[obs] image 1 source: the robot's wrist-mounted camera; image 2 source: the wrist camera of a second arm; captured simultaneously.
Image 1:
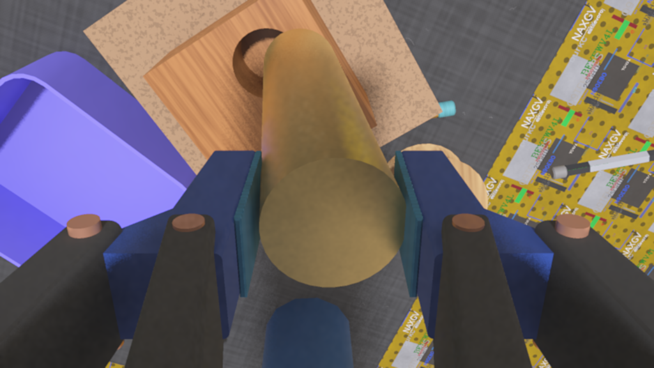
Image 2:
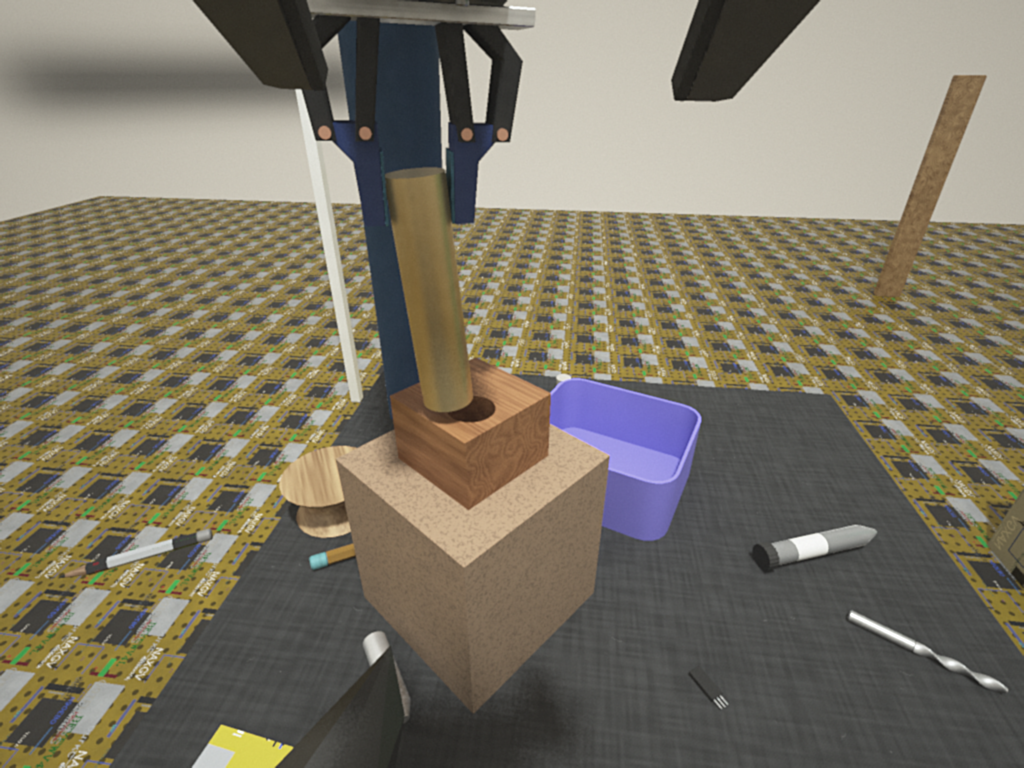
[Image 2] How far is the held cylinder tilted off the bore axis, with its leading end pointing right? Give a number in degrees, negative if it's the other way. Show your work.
Leading end at x=448, y=398
50 mm back along its center line: x=435, y=311
If it were straight, that would be at x=442, y=311
The difference has a component of 7.2 px left
At about 2.07 px/mm, that's 7.2 / 2.07 = 3.5 mm
Its back end leans asin(3.5 / 50) = 4° that way, so its leading end points right
=> +4
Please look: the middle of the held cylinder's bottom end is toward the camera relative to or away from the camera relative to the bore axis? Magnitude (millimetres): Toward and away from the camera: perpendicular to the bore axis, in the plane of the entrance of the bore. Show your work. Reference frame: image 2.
Image 2: leading end at x=448, y=398, bore at x=471, y=408
Image 1: leading end at x=300, y=65, bore at x=267, y=64
Let g be the gap along the axis, d the offset away from image 2's camera, and s the offset to the right in image 2
s ≈ -12.1 mm
In image 2 it looks 6.1 mm out along the axis: 0.84 g + 0.55 d + 0.01 s = 6.1
In image 1 it looks -3.1 mm out along the axis: 0.24 g + 0.95 d + 0.18 s = -3.1
Solving: g = 9.6 mm, d = -3.4 mm
=> 3.4 mm toward
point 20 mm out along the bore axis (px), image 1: x=264, y=77
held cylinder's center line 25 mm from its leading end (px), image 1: x=304, y=85
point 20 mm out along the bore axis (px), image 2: x=470, y=377
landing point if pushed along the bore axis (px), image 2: x=449, y=413
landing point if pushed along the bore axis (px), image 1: x=300, y=59
